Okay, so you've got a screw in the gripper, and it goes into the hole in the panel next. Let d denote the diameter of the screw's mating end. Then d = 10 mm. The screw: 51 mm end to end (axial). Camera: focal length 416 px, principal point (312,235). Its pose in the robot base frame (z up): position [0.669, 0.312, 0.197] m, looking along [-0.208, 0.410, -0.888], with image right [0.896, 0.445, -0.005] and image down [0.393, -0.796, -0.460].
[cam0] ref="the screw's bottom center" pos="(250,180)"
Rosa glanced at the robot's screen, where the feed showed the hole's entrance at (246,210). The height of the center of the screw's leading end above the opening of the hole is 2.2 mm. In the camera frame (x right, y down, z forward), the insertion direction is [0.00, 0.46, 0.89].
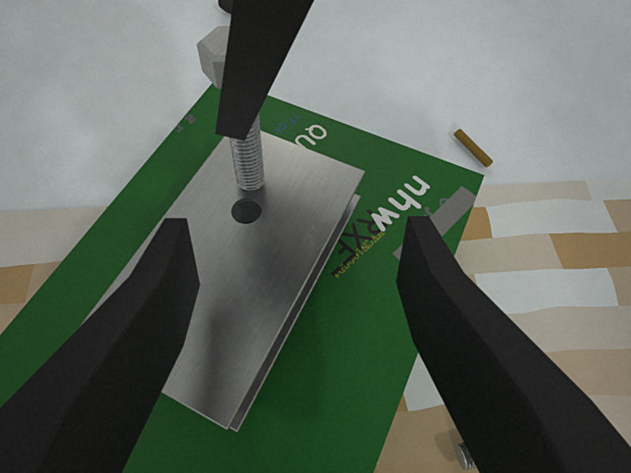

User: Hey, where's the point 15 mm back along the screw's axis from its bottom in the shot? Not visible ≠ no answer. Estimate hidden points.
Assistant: (246,148)

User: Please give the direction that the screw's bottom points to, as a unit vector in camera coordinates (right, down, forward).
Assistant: [-0.03, 0.58, 0.82]

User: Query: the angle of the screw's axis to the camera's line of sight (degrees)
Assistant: 43°

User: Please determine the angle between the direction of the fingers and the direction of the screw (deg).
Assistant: 19°

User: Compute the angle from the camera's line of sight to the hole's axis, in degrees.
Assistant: 32°

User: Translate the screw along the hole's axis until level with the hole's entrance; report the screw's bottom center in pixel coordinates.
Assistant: (251,184)

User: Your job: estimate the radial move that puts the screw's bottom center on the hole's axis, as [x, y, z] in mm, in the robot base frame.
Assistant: [3.9, -10.2, 0.0]

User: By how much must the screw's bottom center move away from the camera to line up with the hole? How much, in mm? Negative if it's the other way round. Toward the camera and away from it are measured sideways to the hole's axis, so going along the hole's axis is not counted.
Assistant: -10.2

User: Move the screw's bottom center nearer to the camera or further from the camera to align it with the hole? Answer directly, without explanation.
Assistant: nearer

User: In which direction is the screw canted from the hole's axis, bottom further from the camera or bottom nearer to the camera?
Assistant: nearer

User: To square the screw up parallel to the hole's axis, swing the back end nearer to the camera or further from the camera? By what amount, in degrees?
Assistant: nearer, 7°

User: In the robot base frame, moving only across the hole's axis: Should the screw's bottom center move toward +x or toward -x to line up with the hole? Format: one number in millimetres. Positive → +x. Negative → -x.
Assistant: +3.9

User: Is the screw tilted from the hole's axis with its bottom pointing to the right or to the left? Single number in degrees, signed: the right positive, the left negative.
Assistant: -4

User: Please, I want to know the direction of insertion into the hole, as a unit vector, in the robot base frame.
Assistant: [0.00, 0.00, -1.00]

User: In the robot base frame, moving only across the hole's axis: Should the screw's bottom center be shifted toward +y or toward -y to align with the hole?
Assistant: -y

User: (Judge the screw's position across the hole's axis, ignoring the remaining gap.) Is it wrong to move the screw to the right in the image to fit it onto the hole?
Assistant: Yes

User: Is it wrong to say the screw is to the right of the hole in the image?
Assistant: No
